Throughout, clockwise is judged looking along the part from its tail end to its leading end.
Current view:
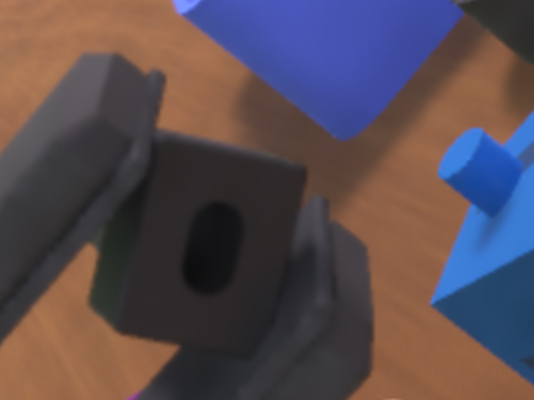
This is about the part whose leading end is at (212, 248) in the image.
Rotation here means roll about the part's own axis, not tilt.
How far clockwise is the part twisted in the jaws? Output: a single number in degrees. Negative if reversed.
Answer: 24
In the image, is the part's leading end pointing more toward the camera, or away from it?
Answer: toward
